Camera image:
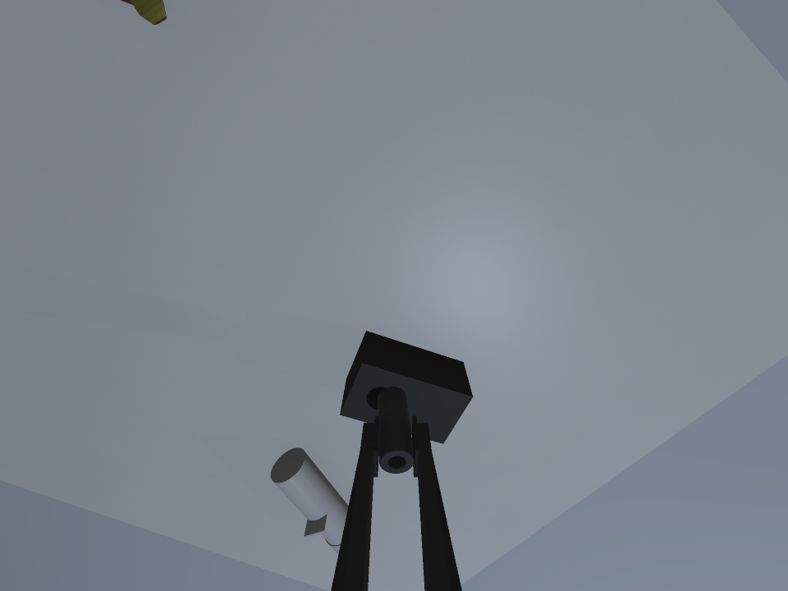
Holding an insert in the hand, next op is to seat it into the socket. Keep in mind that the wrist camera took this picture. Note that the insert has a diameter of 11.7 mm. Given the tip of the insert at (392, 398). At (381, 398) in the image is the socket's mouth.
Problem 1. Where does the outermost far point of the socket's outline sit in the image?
(381, 410)
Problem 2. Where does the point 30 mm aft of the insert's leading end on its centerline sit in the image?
(396, 461)
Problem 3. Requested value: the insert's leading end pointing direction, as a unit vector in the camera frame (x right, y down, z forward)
[-0.05, -0.45, 0.89]
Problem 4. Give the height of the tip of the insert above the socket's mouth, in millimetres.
0.5 mm
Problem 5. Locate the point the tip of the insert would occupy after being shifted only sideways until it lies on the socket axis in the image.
(381, 399)
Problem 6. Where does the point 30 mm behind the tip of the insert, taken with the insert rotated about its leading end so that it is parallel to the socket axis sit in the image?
(392, 461)
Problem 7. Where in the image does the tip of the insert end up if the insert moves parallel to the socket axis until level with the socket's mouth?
(392, 397)
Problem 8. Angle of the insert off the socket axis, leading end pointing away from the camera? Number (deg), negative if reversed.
0
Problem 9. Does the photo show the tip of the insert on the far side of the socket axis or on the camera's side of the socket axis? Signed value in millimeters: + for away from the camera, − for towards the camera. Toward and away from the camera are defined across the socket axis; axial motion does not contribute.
-1.1
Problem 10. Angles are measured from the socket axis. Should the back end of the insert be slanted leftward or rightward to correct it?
It should be slanted leftward.
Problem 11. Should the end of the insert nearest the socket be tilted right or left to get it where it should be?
right
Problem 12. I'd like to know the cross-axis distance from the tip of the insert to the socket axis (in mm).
4.5 mm
